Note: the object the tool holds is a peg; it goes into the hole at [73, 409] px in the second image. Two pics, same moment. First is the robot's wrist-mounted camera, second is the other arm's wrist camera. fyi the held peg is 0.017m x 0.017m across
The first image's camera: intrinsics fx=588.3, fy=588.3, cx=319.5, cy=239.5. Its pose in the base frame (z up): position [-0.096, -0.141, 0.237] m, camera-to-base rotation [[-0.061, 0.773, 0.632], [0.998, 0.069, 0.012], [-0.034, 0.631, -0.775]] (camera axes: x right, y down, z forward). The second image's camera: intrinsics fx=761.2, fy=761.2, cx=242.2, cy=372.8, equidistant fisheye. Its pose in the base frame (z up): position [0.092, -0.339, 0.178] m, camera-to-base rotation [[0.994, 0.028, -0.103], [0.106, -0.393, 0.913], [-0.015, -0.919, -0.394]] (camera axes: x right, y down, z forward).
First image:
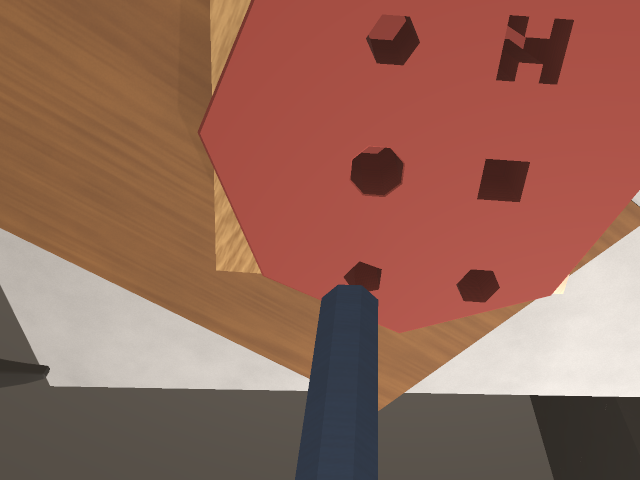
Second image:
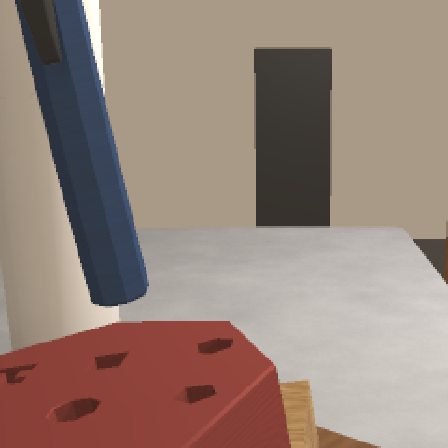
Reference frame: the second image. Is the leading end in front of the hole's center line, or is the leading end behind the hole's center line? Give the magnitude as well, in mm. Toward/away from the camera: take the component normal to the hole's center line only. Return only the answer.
17 mm in front
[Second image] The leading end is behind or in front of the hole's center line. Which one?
in front
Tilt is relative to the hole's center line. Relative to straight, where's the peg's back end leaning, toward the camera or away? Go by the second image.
It's leaning toward the camera.
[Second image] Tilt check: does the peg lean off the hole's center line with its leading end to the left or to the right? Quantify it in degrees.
1.1° right
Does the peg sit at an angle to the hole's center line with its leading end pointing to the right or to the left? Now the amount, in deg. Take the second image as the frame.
1.1° right
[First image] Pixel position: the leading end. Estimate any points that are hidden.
[349, 306]
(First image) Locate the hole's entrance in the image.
[376, 171]
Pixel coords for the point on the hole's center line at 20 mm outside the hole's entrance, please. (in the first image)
[380, 197]
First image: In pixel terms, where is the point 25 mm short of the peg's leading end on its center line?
[345, 361]
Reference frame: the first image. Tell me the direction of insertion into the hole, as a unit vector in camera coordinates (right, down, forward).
[0.02, -0.49, 0.87]
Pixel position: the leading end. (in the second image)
[121, 296]
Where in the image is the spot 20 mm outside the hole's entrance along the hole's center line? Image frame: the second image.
[56, 354]
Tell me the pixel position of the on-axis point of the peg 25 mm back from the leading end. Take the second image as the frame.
[101, 217]
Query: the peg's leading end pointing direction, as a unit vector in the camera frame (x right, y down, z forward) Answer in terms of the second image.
[0.19, 0.88, 0.43]
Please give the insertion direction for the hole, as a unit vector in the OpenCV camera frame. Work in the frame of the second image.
[0.19, 0.91, 0.37]
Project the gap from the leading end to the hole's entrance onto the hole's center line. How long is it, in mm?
37 mm
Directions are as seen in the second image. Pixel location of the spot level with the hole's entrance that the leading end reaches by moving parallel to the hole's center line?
[149, 408]
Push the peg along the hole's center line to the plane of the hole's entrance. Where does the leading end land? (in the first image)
[347, 245]
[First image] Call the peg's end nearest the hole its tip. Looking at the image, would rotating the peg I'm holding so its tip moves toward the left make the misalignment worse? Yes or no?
No
